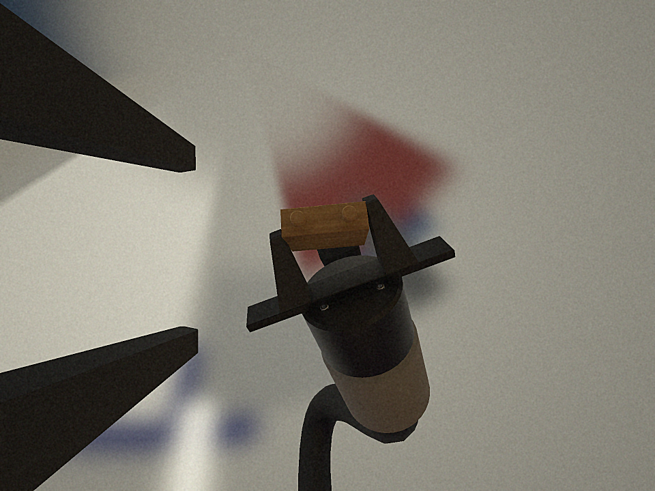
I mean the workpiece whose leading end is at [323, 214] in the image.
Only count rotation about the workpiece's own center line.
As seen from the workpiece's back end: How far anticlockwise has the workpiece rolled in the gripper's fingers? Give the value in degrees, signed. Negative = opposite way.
15
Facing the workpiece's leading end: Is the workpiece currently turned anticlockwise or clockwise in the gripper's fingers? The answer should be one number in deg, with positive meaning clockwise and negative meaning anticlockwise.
15
